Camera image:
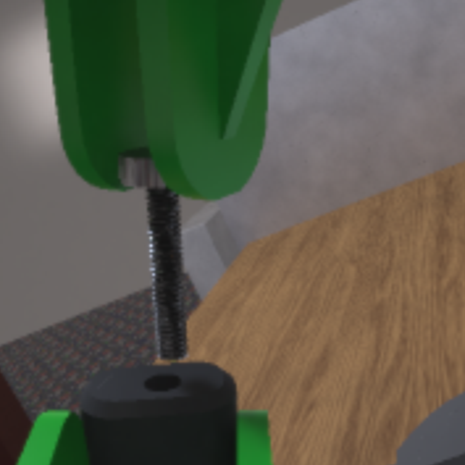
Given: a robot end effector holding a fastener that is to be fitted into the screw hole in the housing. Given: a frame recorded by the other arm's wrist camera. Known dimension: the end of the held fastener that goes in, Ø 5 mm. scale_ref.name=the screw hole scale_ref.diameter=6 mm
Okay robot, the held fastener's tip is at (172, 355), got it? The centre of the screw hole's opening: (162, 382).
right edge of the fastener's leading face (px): (188, 353)
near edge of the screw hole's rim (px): (163, 391)
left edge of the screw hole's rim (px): (143, 384)
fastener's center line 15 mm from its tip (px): (166, 262)
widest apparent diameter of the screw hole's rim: 39 px
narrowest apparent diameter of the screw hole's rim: 17 px
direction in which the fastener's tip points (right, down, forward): [0.01, 0.94, 0.34]
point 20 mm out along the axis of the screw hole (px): (150, 257)
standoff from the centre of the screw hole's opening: 3.5 mm
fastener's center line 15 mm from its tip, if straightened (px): (164, 261)
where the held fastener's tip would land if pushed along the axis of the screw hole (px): (174, 375)
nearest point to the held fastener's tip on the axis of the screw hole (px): (160, 361)

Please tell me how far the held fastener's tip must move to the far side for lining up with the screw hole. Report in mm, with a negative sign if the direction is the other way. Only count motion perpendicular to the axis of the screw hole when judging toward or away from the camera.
-2.1

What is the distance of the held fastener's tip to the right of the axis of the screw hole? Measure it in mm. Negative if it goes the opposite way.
+2.0

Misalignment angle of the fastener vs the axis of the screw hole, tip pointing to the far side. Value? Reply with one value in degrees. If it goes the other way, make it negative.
+1
